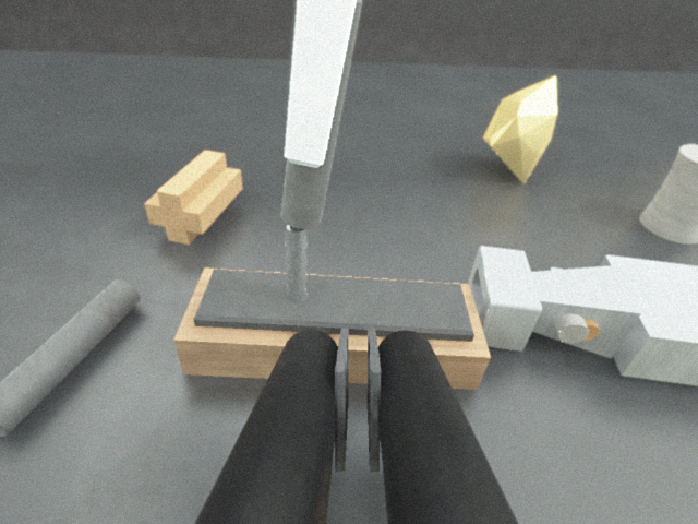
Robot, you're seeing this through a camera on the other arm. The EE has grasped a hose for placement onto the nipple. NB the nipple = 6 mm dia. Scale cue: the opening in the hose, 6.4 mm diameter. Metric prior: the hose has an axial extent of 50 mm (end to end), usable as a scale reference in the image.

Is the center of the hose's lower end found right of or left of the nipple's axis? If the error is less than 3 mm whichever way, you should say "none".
none

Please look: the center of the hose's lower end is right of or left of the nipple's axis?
right

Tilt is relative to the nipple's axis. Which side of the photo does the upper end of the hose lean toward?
The right.

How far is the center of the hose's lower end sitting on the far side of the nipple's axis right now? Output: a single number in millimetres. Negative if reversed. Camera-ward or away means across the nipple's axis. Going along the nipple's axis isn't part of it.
0

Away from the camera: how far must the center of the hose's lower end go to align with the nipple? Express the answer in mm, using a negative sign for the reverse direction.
0

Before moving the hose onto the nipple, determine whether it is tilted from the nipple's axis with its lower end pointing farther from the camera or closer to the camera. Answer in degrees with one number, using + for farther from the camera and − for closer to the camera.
1

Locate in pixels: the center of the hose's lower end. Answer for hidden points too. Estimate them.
(301,217)

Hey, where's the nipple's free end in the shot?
(295,227)

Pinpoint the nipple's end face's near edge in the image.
(295,232)

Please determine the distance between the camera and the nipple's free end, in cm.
11.4 cm

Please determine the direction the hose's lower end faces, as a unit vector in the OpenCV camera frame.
[-0.20, 0.76, 0.62]

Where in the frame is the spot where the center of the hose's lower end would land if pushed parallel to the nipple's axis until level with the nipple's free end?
(301,227)

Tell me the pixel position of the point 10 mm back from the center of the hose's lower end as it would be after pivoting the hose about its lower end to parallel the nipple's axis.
(301,182)
